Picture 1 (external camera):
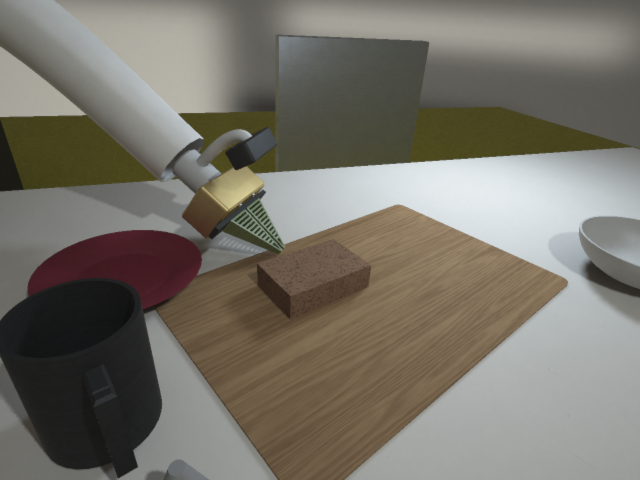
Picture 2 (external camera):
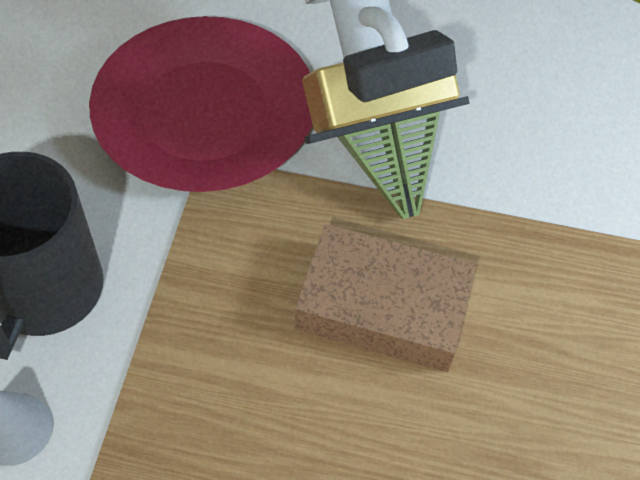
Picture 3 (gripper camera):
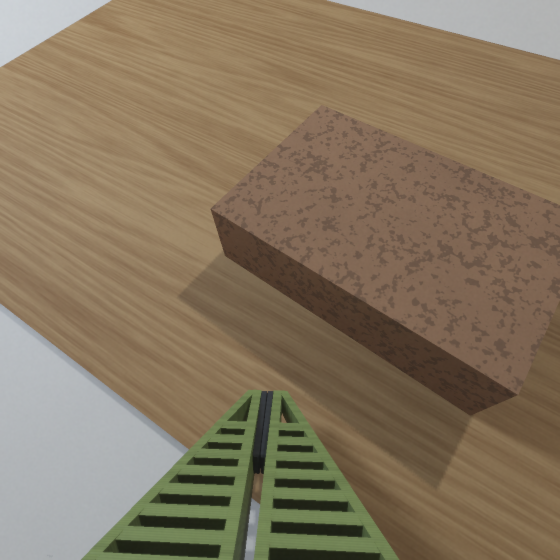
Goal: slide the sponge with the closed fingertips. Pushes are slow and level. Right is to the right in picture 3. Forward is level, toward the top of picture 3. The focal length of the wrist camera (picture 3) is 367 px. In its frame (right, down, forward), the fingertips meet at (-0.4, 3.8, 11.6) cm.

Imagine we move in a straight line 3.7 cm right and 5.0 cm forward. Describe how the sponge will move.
It slides along with almost no turn.
